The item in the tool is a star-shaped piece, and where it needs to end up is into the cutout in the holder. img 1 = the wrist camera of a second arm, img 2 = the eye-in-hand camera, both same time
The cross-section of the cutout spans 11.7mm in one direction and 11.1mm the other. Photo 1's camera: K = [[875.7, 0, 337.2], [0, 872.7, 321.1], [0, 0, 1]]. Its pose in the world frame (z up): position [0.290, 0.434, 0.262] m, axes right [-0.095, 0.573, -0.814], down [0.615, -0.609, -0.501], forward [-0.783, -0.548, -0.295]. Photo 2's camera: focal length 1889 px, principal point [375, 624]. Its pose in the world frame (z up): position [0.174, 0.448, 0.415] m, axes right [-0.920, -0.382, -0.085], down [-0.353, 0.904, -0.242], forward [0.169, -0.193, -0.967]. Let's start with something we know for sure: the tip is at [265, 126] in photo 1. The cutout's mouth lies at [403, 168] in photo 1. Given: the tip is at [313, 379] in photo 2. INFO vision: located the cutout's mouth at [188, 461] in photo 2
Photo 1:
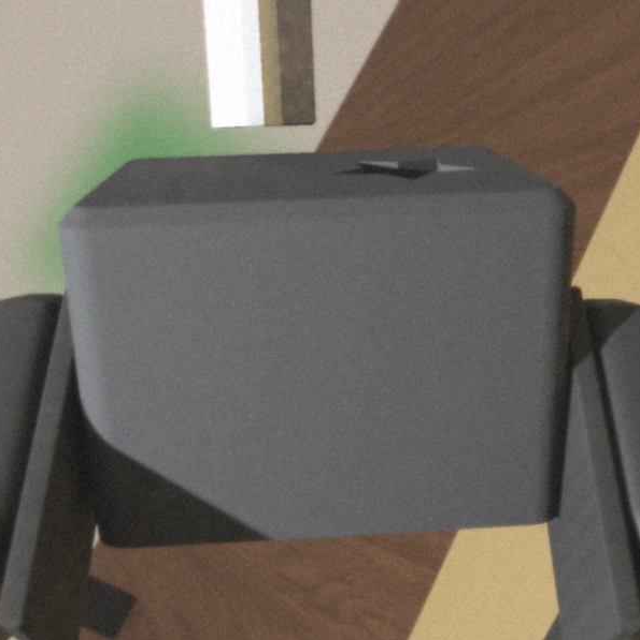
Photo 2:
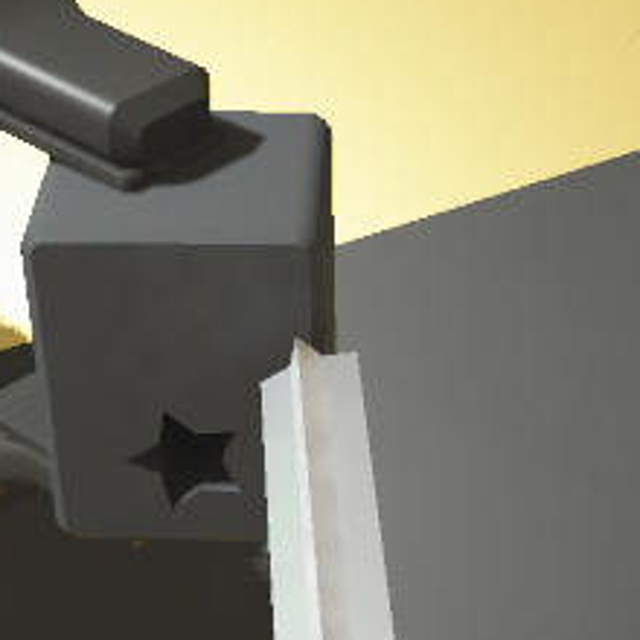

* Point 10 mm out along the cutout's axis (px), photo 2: [177, 523]
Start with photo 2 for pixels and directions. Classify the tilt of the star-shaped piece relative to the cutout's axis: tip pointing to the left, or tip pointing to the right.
Left
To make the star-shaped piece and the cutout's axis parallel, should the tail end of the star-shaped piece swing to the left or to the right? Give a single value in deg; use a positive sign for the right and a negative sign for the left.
-5
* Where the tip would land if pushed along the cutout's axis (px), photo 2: [315, 365]
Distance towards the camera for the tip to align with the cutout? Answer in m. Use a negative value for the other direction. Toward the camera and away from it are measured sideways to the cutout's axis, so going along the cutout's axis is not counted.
-0.0128
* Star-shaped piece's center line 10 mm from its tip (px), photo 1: [259, 13]
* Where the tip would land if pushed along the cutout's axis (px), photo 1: [266, 153]
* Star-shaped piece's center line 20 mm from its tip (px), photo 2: [326, 506]
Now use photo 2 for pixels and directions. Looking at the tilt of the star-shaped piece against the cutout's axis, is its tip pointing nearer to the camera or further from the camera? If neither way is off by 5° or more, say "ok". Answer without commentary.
ok
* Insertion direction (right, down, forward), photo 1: [0.03, 0.95, 0.31]
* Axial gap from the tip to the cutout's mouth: 0.0024 m
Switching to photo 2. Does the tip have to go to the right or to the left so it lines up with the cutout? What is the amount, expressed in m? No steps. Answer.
Left, 0.0108 m
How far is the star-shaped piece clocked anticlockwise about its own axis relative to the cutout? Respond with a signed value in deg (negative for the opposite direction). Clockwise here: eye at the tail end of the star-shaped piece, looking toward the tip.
0
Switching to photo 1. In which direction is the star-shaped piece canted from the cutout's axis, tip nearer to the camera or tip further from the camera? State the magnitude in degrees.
Nearer, 5°
